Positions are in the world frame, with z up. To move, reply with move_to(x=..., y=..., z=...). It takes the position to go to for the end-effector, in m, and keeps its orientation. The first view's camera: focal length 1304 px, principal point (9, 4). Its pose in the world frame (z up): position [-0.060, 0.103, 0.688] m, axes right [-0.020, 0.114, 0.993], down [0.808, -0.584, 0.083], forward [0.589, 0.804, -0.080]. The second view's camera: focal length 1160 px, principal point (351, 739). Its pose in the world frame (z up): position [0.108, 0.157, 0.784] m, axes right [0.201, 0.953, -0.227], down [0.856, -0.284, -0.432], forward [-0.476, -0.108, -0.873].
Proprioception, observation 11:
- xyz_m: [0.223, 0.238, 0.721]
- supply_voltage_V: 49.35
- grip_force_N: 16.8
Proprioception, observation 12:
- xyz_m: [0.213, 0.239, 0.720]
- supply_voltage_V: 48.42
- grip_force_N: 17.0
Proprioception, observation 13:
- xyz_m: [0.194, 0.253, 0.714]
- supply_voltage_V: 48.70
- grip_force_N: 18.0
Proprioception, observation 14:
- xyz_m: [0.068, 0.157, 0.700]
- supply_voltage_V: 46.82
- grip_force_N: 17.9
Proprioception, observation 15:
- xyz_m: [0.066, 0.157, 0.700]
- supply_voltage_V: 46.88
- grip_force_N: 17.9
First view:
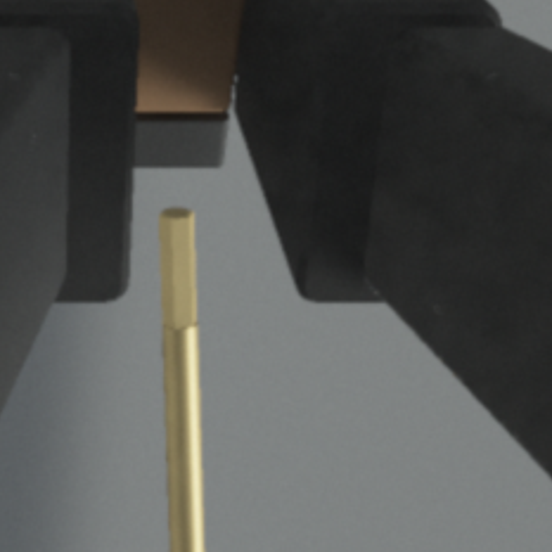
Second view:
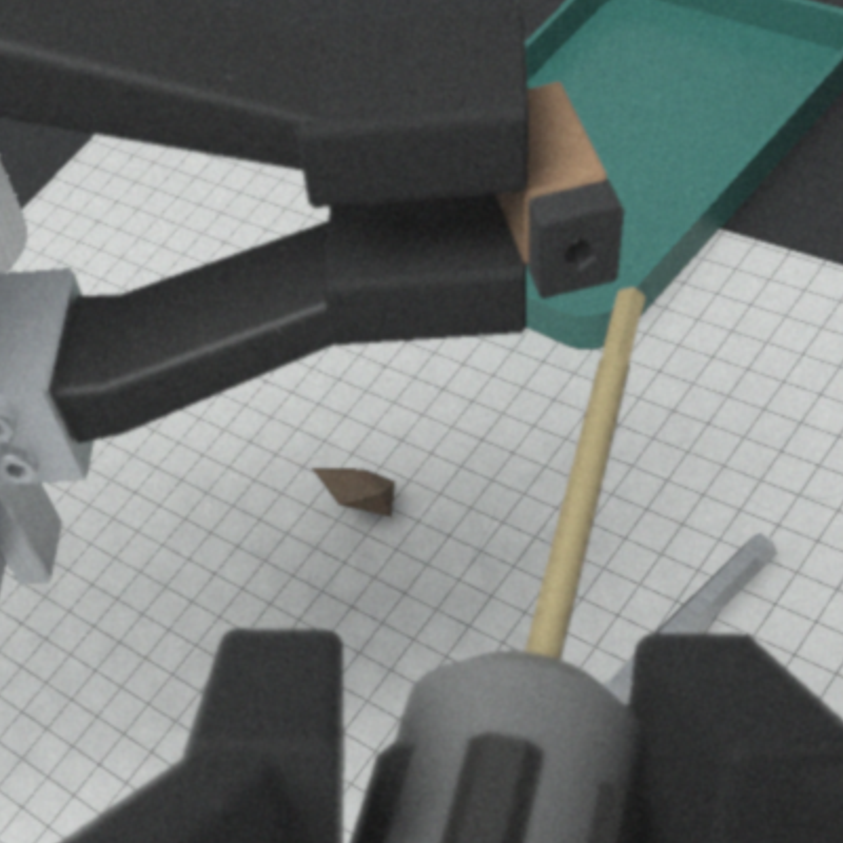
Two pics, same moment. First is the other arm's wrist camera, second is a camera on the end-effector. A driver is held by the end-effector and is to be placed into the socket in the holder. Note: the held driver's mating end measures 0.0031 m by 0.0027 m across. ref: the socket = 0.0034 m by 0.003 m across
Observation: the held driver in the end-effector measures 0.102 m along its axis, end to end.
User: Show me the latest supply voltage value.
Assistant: 46.88 V
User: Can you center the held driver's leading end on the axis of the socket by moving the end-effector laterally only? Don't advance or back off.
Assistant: move_to(x=0.066, y=0.155, z=0.698)
